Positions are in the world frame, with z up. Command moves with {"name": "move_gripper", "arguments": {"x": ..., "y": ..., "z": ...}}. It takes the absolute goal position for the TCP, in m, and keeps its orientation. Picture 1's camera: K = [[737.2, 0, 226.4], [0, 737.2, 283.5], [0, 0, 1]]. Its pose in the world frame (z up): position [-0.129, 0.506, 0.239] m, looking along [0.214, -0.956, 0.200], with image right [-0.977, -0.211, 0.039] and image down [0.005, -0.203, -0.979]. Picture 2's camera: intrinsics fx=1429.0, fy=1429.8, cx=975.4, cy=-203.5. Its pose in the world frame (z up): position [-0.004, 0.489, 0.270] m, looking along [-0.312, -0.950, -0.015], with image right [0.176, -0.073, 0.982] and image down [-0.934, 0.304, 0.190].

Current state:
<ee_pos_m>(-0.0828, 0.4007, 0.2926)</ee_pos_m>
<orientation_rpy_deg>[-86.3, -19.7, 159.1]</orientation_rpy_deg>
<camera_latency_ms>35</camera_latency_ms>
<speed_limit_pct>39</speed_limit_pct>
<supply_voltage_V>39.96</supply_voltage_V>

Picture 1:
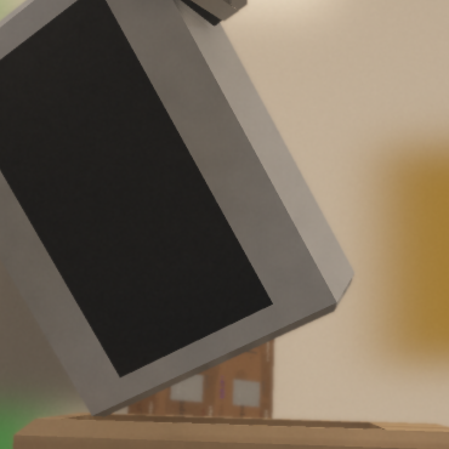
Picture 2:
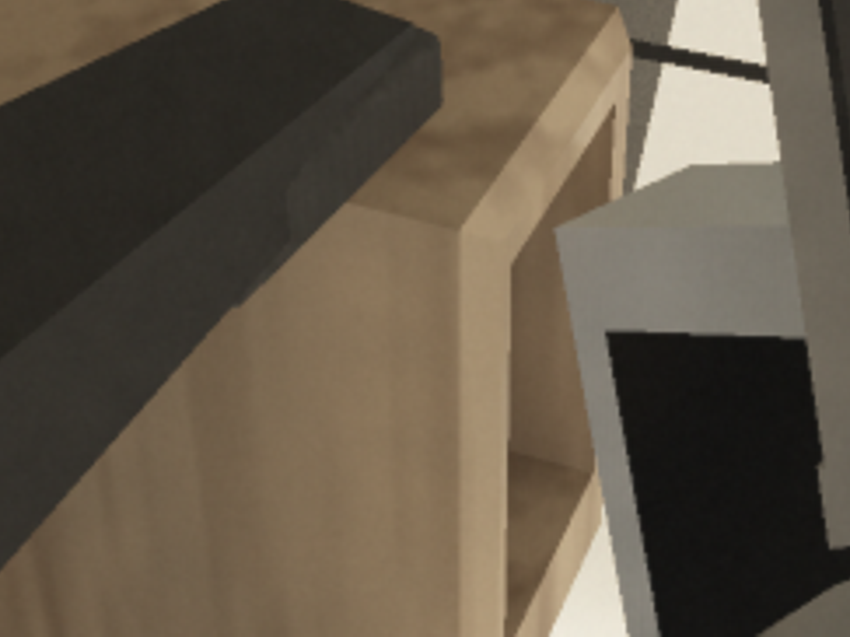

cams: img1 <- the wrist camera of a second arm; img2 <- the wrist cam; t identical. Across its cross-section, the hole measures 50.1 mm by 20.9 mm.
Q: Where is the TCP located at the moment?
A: (-0.0828, 0.4007, 0.2926)
